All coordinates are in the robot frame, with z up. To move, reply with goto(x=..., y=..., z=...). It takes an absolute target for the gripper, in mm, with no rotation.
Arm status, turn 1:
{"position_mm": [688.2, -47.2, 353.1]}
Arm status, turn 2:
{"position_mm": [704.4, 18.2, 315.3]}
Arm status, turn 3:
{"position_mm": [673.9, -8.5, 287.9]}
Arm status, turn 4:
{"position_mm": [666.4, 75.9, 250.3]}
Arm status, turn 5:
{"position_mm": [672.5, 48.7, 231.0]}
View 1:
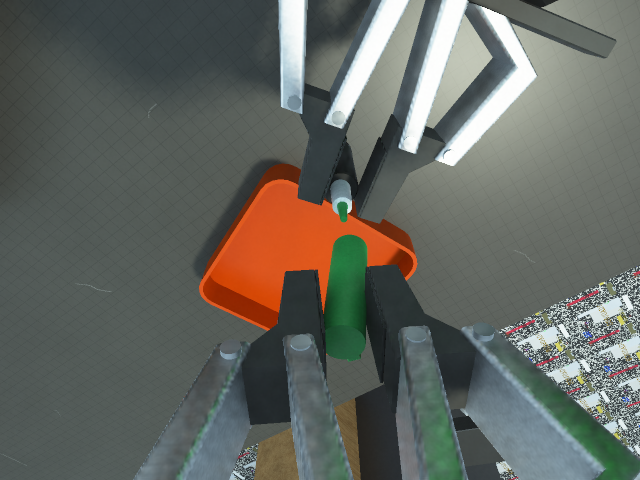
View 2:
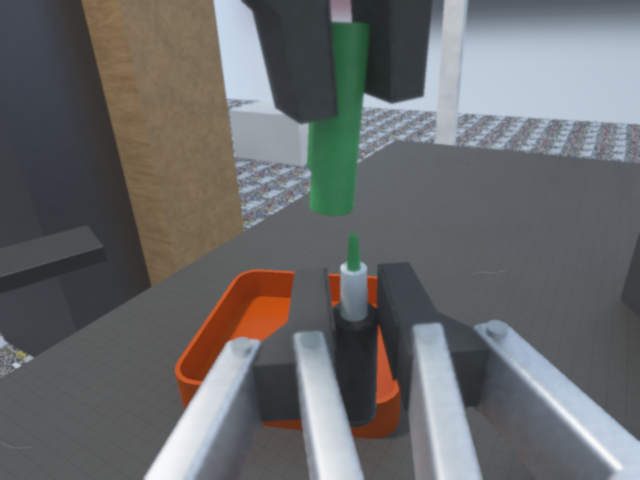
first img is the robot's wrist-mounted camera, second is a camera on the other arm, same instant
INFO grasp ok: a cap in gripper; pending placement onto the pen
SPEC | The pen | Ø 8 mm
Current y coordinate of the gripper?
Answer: 48.7
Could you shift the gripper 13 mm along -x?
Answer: goto(x=659.5, y=48.7, z=231.0)
